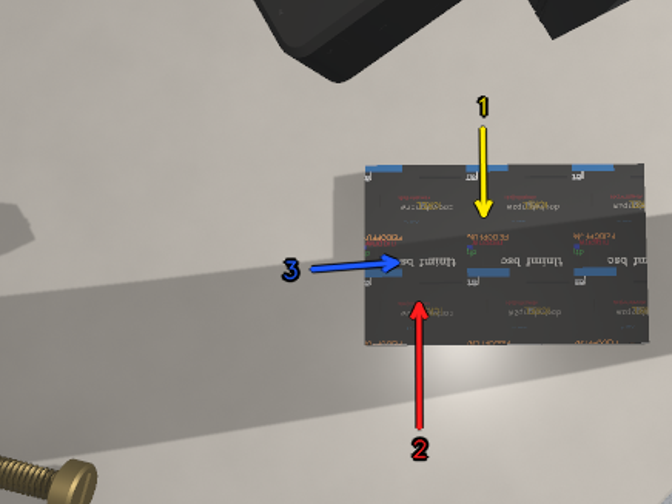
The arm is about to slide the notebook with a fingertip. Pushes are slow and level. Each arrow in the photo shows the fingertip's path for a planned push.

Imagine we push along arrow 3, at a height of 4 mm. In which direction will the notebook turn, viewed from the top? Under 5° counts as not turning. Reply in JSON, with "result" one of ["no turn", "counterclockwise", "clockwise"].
{"result": "no turn"}
